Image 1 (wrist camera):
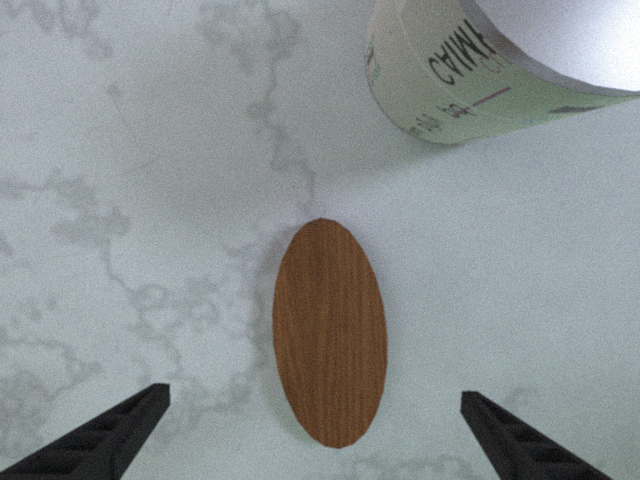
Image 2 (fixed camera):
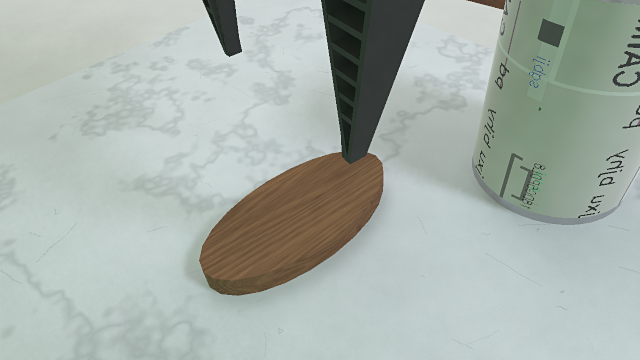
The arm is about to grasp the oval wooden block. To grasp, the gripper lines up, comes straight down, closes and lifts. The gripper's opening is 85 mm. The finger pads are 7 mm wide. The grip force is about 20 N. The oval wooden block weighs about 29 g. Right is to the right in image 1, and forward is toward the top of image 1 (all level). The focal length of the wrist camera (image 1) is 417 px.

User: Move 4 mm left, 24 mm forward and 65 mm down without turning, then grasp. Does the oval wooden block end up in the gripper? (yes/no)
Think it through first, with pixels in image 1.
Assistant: Open fingertips: (210, 268) and (404, 273)
Their height above the table: 5 mm
Way in: clear.
The fingers overlap it by 7 mm from their tips.
Width at the pads: 41 mm
Once gripped, the pads press on it about 15° from head-on.
Weight: about 29 g
Center of mass: (329, 334), 29 mm horizontally from the middle of where it's gripped
The pads can hold that.
Answer: yes

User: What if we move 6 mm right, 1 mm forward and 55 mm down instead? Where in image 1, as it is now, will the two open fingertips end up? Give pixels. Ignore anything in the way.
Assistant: (230, 326) and (430, 331)

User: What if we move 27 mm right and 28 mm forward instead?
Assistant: (262, 302) and (561, 310)

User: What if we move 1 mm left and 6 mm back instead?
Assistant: (169, 412) and (457, 419)
